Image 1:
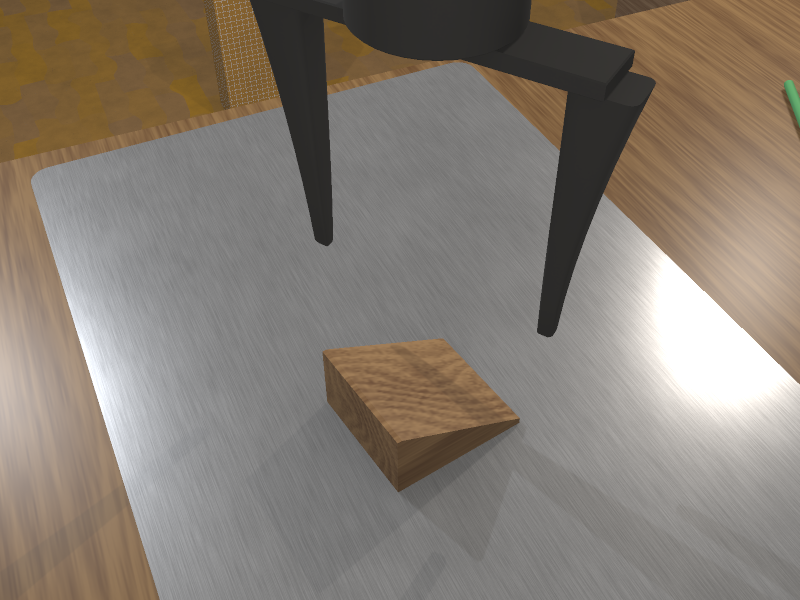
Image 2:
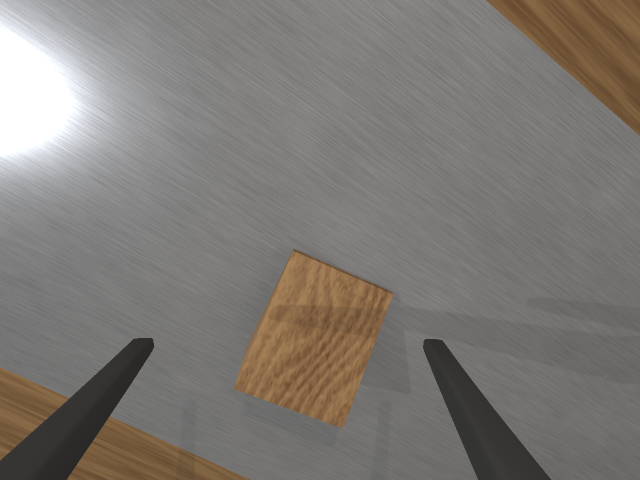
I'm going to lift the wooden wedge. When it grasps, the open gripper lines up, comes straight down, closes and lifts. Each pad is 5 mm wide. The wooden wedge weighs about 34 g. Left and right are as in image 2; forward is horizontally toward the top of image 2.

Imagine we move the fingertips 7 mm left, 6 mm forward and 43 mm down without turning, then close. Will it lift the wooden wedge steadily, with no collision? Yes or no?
No

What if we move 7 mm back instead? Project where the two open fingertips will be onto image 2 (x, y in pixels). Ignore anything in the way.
(156, 359) and (421, 360)

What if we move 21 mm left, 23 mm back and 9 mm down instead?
(121, 377) and (358, 378)

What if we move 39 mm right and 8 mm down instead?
(268, 329) and (521, 330)

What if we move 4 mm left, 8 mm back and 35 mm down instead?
(182, 311) and (390, 312)
